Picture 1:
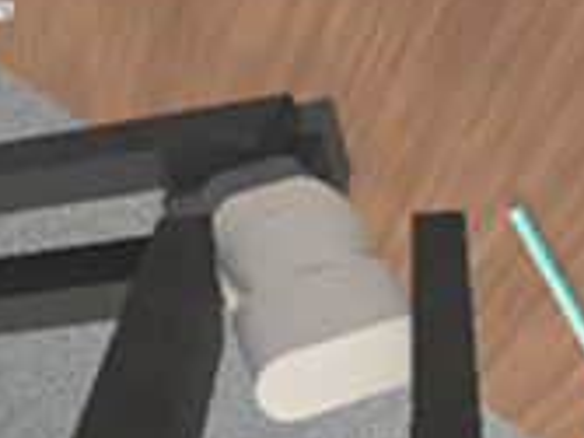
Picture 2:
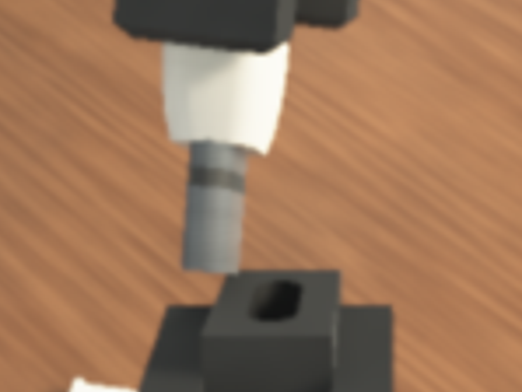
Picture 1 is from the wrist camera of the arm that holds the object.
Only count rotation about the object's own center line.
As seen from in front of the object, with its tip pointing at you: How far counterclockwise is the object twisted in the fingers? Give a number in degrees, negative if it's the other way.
-10
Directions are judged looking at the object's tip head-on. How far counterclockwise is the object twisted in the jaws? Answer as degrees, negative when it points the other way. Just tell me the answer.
-10
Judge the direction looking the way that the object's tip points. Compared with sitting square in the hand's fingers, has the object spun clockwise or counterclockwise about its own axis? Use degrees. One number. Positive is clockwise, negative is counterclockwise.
-10
